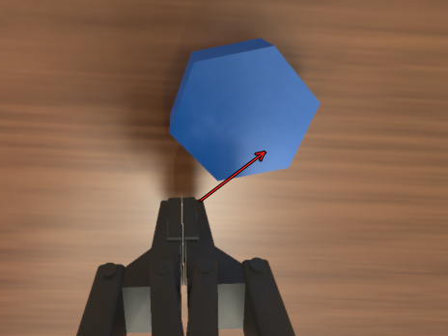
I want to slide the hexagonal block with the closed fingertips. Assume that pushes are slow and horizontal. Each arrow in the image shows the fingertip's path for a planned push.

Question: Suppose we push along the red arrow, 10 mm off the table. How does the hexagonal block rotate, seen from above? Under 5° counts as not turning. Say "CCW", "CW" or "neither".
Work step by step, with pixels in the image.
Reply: The push goes from (200, 200) to (264, 152).
In the image, it goes mostly right.
The center of mass is at (239, 108).
The push's line passes below the center of mass.
Pushing right, below the center of mass, turns it counterclockwise.
Answer: CCW
